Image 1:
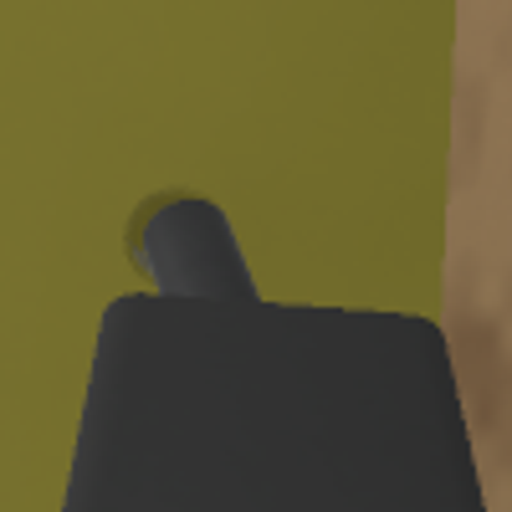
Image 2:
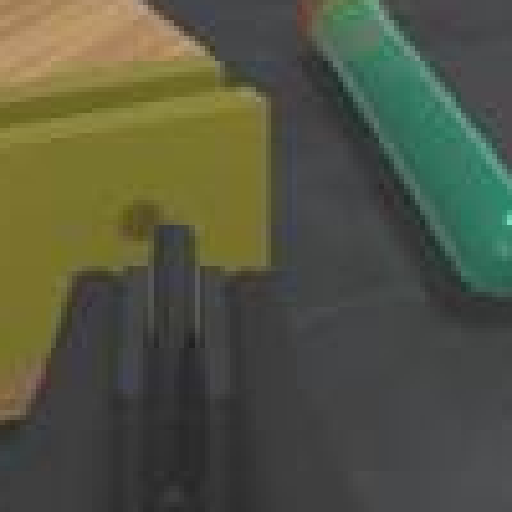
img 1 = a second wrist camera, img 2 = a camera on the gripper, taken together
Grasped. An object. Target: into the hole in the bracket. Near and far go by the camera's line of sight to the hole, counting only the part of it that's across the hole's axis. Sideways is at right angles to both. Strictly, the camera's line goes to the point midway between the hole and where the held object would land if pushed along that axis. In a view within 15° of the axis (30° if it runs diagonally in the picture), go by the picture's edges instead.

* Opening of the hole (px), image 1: (177, 238)
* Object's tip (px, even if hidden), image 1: (183, 228)
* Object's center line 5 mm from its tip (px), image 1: (205, 283)
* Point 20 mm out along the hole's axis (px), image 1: (220, 333)
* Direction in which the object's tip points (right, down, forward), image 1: [-0.24, -0.57, 0.78]
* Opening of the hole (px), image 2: (142, 223)
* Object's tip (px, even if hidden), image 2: (174, 237)
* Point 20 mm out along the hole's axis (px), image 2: (214, 303)
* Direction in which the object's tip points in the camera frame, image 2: [0.00, -0.60, 0.80]
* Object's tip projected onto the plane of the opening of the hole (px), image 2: (156, 218)
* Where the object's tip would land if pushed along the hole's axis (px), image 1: (173, 208)

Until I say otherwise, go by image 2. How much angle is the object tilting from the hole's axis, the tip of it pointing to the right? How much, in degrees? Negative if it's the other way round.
+22

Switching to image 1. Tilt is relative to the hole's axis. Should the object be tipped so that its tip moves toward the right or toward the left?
Its tip should move toward the right.

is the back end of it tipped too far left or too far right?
right

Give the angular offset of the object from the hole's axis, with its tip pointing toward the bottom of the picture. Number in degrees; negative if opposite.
-22

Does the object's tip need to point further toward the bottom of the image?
Yes
